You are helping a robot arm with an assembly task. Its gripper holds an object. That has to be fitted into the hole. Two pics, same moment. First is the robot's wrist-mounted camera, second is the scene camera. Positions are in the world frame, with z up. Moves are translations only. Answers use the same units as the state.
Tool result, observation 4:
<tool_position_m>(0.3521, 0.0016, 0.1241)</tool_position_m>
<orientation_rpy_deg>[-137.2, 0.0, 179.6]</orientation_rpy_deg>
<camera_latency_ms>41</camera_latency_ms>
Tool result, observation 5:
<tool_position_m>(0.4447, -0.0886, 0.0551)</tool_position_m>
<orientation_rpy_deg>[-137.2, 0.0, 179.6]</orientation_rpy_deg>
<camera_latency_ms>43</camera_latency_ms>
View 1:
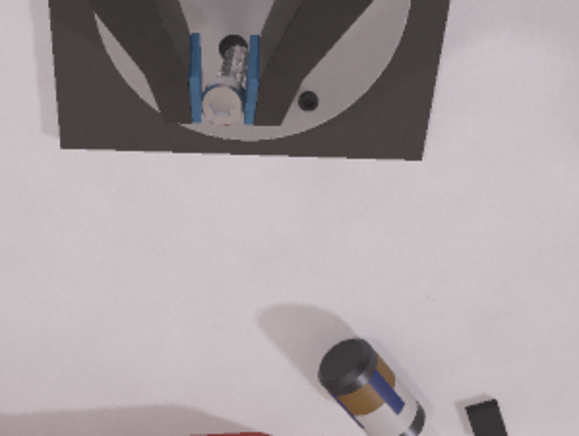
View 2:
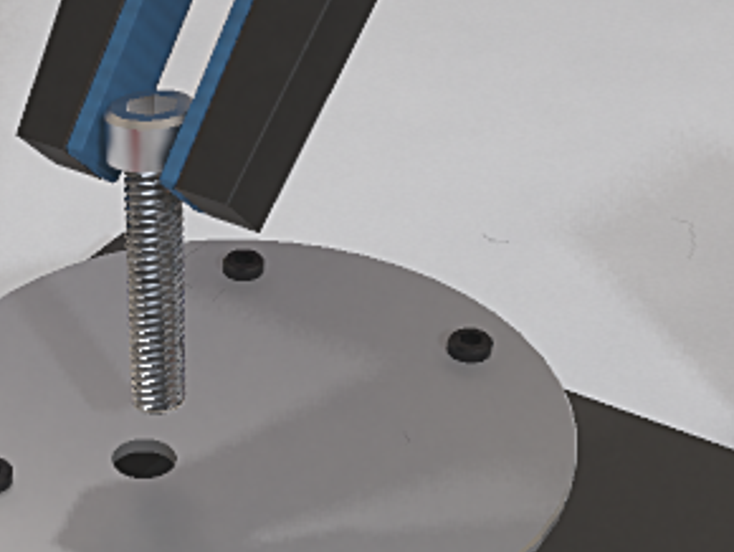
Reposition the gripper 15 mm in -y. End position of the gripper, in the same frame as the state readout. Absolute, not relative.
(0.4447, -0.1036, 0.0551)
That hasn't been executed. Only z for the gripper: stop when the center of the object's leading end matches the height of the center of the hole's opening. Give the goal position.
(0.4447, -0.0886, 0.0477)
